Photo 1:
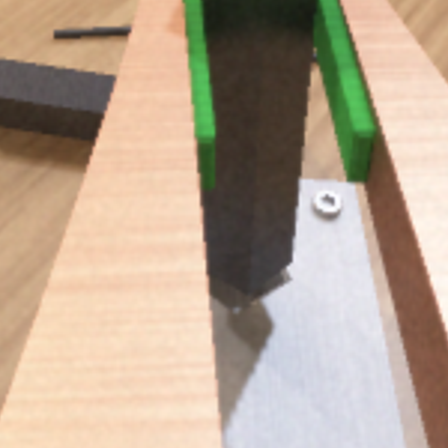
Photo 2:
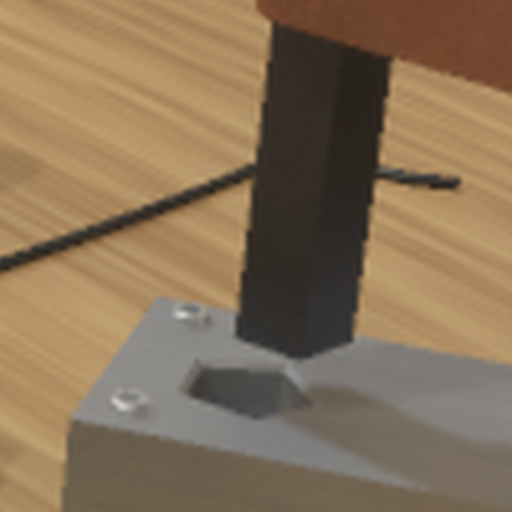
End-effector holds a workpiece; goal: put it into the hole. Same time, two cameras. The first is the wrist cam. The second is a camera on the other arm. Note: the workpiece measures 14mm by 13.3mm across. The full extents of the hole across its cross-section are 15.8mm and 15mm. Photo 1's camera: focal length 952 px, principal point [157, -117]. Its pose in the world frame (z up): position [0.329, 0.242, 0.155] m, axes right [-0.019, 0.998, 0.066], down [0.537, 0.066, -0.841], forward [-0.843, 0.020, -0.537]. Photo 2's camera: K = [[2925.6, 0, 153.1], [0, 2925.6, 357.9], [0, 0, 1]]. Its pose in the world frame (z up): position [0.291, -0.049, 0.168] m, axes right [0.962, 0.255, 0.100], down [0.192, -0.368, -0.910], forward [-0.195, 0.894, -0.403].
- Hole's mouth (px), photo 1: [233, 260]
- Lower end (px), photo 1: [243, 250]
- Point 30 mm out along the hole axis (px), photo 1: [257, 124]
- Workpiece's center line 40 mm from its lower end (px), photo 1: [253, 50]
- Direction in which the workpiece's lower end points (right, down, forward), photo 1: [0.02, 0.84, 0.55]
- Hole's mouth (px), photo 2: [248, 386]
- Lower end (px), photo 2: [290, 330]
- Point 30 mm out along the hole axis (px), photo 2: [278, 147]
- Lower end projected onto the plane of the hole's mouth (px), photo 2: [282, 392]
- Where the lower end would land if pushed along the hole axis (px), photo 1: [237, 283]
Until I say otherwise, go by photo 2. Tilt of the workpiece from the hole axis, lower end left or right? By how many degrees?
0°
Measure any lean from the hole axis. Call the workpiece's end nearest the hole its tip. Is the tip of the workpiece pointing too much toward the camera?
No
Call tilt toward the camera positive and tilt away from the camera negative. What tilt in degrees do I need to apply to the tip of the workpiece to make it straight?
+5°
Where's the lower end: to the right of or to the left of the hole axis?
Right
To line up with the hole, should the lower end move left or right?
Left
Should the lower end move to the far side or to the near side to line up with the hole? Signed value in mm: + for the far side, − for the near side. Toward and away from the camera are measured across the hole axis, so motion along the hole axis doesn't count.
0.4
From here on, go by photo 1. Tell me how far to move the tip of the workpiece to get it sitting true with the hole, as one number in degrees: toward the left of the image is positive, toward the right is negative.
4°
